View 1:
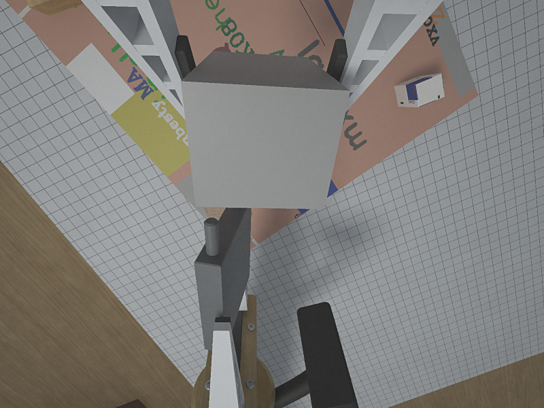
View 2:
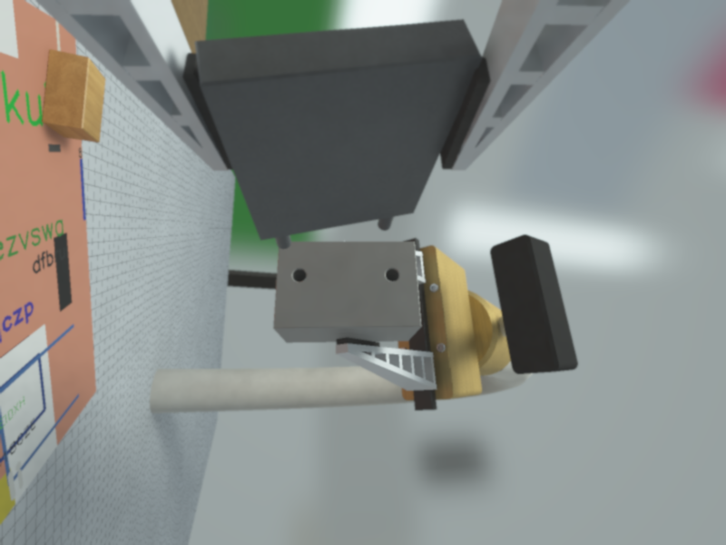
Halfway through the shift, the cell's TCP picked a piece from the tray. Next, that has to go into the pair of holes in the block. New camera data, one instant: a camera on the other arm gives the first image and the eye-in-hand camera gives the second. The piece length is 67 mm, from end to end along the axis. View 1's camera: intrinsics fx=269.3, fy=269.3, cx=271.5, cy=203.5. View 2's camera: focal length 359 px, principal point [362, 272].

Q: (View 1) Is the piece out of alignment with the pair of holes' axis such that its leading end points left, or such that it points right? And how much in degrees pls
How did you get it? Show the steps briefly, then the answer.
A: Leading end at [226, 195]
50 mm back along its center line: [229, 285]
If it were straight, that would be at [229, 281]
The difference has a component of 0.3 px left
At about 2.1 px/mm, that's 0.3 / 2.1 = 0.1 mm
Its back end leans asin(0.1 / 50) = 0° that way
=> 0 degrees
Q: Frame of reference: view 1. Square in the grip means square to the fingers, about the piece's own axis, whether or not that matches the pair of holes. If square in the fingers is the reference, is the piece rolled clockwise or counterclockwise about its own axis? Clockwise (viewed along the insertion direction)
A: counterclockwise
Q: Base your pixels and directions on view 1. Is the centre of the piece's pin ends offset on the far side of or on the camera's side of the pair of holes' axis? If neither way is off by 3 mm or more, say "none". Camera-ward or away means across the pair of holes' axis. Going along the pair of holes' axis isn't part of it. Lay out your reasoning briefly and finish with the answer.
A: View 1: leading end at [226, 195], pair of holes at [250, 162]
View 2: leading end at [335, 234], pair of holes at [346, 274]
Let g be the gap along the axis, d the offset away from view 1's camera, and s the offset to the right in view 1
s ≈ -8.6 mm
In view 1 it looks 12.6 mm out along the axis: 0.9 g - 0.44 d - 0.02 s = 12.6
In view 2 it looks -3.7 mm across the axis (right is positive): -1.0 d - 0.04 s = -3.7
Solving: g = 15.8 mm, d = 4.0 mm
=> far side
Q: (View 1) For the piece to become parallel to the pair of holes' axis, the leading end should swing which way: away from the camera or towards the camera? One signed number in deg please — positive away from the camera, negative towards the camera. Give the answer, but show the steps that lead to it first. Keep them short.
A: Leading end at [226, 195]
50 mm back along its center line: [229, 285]
If it were straight, that would be at [229, 281]
The difference has a component of 4.2 px towards the camera
At about 1.68 px/mm, that's 4.2 / 1.68 = 2.5 mm
Its back end leans asin(2.5 / 50) = 3° that way, so its leading end points away from the camera
=> -3
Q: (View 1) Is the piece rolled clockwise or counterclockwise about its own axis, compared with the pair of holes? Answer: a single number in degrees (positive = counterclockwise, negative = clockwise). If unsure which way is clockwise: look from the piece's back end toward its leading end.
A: 13
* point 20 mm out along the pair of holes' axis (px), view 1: [249, 209]
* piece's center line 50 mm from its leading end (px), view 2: [340, 124]
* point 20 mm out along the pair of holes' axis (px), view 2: [346, 253]
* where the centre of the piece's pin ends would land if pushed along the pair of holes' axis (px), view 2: [336, 253]
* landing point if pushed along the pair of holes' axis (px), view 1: [225, 156]
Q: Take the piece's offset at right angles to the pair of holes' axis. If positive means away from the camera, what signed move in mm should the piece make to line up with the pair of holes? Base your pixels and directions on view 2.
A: -8.9 mm
